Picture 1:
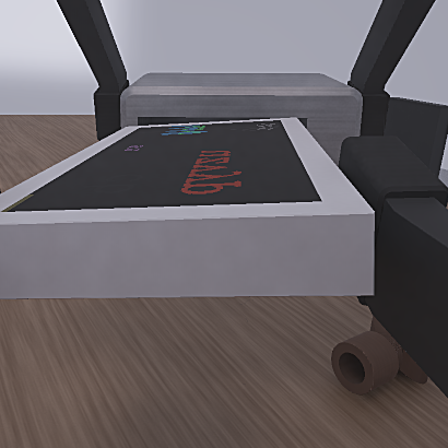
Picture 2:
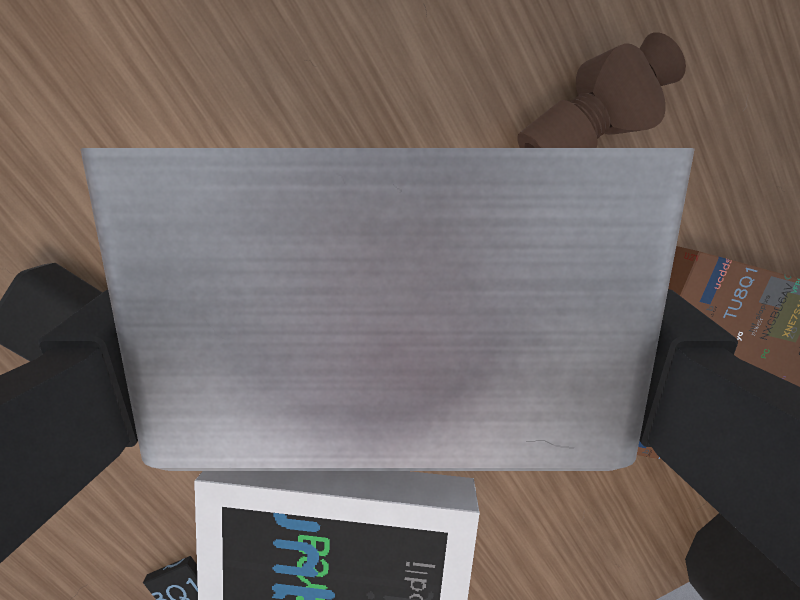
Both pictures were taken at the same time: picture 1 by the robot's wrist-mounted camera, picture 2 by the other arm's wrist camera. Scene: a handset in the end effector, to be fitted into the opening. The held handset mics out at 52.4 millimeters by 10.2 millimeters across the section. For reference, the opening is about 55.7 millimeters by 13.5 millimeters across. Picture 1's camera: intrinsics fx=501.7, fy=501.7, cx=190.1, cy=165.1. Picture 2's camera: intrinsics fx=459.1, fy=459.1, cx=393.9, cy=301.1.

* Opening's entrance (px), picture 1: (221, 137)
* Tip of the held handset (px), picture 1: (210, 138)
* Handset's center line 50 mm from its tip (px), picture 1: (193, 173)
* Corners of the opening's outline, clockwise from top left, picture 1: (137, 116), (307, 117), (304, 157), (138, 156)
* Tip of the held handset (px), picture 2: (339, 478)
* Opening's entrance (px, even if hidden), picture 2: (357, 422)
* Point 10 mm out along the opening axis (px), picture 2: (359, 466)
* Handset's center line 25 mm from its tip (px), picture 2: (334, 585)
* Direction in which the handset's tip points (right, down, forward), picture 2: [0.08, -0.97, -0.24]
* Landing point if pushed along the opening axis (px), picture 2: (337, 428)
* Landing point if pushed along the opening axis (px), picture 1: (210, 131)
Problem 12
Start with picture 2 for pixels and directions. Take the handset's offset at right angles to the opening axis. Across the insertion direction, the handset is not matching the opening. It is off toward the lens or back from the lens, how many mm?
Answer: Toward the lens, 1.7 mm.
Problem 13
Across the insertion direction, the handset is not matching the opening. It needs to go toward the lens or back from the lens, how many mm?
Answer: Back from the lens, 1.7 mm.
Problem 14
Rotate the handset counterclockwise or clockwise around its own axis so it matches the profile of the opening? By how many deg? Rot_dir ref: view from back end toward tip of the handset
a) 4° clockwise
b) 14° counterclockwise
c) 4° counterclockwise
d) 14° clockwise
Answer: a
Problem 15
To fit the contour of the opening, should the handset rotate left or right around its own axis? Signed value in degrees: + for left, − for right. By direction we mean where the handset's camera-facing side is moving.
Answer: -4
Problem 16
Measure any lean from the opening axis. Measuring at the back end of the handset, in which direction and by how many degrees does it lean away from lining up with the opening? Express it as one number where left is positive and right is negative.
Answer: +5°
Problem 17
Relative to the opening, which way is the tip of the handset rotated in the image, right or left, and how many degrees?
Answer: Right, 5 degrees
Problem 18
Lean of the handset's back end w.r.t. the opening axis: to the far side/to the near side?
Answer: Near side
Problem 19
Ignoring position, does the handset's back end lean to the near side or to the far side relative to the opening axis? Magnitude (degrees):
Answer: Near side, 3°
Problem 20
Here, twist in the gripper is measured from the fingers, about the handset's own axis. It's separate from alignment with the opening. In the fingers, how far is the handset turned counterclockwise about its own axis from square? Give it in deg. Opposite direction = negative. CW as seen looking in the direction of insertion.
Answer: 3
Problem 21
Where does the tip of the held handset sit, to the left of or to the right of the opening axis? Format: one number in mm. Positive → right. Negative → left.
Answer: -3.8
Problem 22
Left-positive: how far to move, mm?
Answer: -3.8 mm
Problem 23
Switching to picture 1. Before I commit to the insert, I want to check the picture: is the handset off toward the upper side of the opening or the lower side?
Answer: It's off toward the upper side in the picture.
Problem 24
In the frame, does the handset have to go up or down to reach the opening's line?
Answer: It has to go down in the frame.
